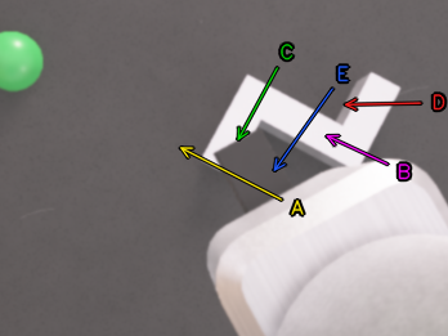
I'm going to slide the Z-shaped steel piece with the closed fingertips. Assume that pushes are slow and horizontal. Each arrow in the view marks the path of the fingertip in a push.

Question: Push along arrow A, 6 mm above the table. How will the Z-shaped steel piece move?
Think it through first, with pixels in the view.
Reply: The push goes from [281, 199] to [181, 148].
In the view, it goes mostly left.
The center of mass is at [297, 125].
The push's line passes below the center of mass.
Pushing left, below the center of mass, turns it clockwise.
Answer: It slides, and turns clockwise by about 25° (seen from above).
